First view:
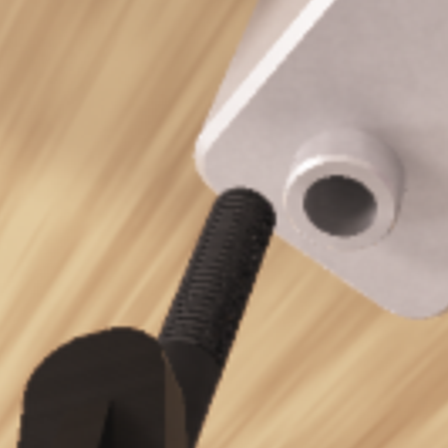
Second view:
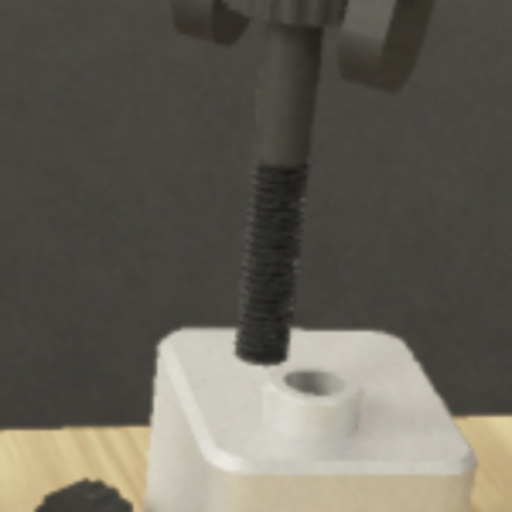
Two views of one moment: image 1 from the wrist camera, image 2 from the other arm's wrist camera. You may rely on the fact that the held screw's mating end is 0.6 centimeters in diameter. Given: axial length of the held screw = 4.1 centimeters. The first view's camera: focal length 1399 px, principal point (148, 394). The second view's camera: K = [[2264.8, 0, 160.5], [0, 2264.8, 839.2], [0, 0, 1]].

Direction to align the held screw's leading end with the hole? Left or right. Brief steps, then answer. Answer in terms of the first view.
Leading end at (244, 213), hole at (340, 206)
Gap along the axis ≈ 4.4 mm
Pushed straight in, it lands at (255, 184)
Its miss has a component of 87.4 px left
Scale that way ≈ 11.02 px/mm
Offset = 87.4 / 11.02 = 7.9 mm
Answer: right

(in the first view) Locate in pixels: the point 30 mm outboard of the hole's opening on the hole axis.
(272, 439)

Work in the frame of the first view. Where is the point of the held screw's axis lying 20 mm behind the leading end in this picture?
(188, 358)

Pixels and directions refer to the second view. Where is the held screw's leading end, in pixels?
(261, 355)

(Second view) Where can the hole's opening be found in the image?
(315, 382)

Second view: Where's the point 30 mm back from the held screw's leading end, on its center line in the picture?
(290, 67)

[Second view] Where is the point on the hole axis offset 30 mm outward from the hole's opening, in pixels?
(352, 105)

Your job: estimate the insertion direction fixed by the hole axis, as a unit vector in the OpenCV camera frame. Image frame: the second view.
[-0.09, 0.82, 0.57]

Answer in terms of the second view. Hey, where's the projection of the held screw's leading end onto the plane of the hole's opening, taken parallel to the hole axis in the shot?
(256, 394)

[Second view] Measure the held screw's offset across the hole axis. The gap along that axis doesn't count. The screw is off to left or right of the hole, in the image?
Left

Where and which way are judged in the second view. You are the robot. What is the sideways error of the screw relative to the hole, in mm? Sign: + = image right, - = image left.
-6.1 mm
